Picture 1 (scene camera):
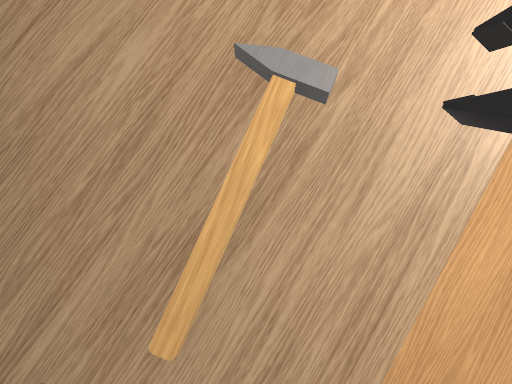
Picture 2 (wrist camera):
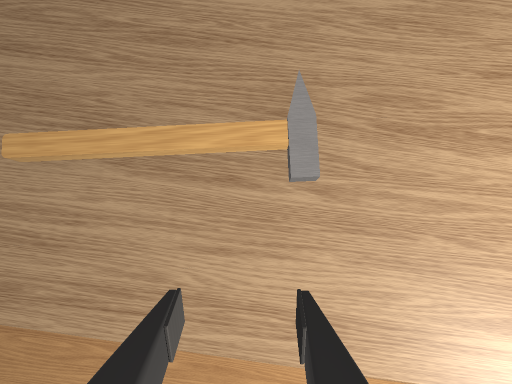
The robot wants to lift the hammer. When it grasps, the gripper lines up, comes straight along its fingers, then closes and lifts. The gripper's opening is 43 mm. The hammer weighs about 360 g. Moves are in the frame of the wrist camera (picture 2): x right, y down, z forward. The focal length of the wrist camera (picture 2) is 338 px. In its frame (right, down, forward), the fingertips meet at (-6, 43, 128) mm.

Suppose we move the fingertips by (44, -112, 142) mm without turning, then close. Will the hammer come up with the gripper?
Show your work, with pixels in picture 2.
Open fingertips: (276, 106) and (330, 106)
Their height above the table: 32 mm
Way in: clear.
Between the pads: nothing. They close 5 mm short of it.
Answer: No.
